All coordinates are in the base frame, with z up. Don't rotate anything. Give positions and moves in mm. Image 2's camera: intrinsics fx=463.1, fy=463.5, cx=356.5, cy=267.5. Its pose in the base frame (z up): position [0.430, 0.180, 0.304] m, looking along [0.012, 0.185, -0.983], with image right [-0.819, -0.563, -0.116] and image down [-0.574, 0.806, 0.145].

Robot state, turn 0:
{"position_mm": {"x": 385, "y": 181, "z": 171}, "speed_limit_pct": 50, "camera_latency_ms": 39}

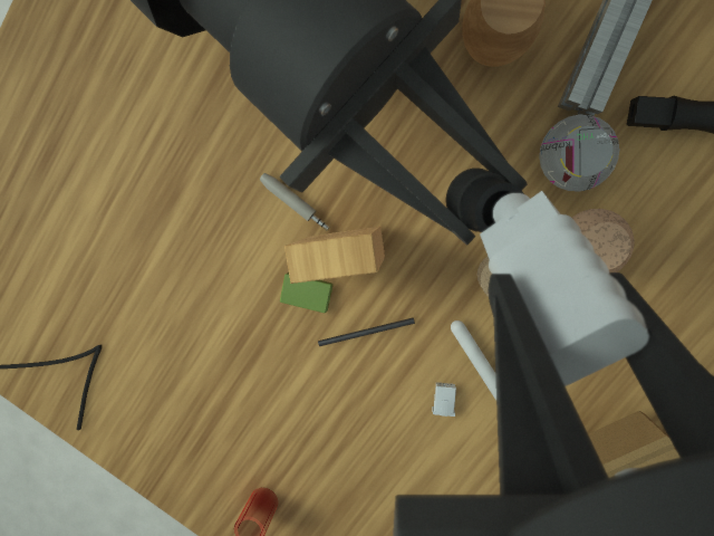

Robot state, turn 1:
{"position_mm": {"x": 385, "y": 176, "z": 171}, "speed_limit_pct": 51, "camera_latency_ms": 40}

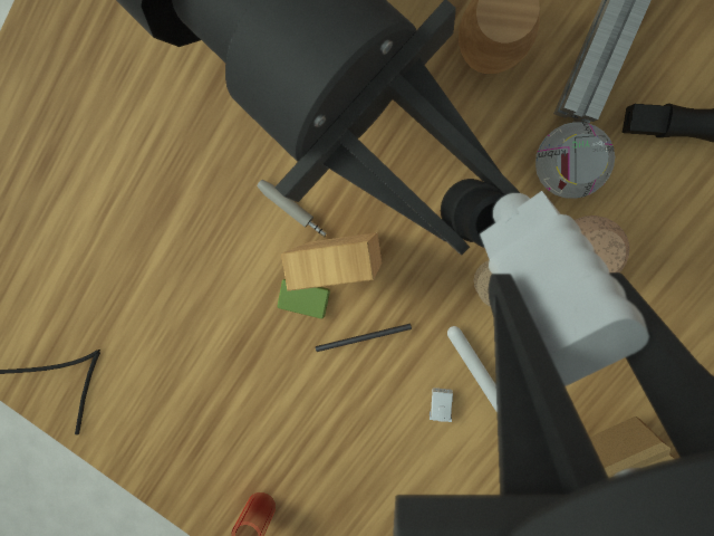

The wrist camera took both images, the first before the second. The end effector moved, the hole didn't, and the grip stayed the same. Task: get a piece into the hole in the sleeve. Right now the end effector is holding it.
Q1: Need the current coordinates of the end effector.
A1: {"x": 385, "y": 176, "z": 171}
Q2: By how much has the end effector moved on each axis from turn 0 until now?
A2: {"x": 0, "y": -5, "z": 0}
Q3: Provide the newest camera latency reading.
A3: 40 ms
